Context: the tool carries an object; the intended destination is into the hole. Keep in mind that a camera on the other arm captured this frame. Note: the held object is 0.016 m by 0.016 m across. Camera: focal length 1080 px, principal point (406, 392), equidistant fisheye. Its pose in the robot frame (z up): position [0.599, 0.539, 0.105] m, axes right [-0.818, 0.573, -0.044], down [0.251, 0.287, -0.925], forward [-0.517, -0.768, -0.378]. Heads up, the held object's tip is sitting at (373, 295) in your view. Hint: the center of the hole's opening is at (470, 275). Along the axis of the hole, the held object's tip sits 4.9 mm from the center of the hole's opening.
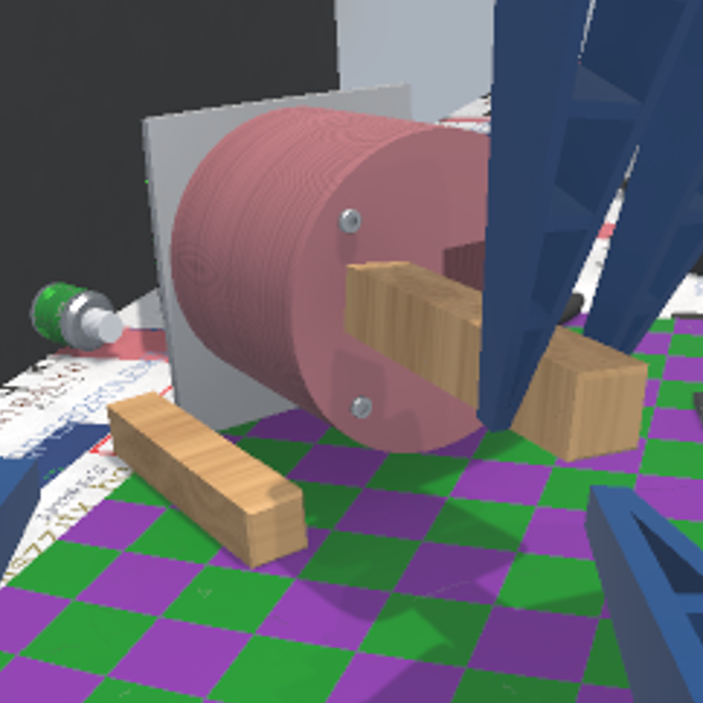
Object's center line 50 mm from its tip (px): (491, 353)
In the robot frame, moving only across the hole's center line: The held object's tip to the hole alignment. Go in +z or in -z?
-z
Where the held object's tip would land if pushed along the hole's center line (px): (362, 290)
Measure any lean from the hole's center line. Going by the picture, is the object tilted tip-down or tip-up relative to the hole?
tip-up
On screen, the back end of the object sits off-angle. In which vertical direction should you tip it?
Up
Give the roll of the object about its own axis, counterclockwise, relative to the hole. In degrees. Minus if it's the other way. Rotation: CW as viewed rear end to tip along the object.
-7
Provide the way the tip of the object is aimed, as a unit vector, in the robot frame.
[-0.10, -1.00, 0.00]
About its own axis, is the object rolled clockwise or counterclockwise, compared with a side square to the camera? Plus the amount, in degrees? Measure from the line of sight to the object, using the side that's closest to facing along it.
Counterclockwise, 27°
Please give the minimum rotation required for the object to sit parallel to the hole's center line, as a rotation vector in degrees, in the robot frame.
[0, 0, 6]
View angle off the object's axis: 31°
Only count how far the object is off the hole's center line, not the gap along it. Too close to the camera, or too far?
Too close.
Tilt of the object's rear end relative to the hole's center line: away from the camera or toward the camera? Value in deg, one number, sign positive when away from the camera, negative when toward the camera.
-5
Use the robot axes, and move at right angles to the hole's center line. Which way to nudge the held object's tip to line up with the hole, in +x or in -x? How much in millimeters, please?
-x, 32.7 mm
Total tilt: 6°
